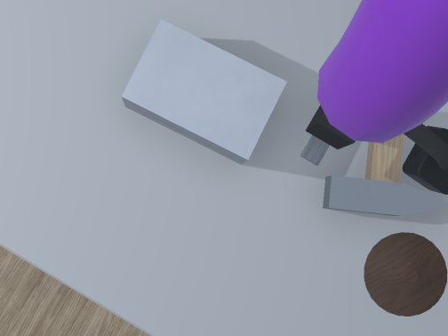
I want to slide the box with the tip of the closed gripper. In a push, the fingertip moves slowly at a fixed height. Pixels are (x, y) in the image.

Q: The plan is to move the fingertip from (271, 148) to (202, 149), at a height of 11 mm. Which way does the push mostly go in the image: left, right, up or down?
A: left

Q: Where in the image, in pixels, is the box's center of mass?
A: (202, 94)

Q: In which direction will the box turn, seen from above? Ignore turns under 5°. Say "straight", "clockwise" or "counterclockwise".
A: clockwise
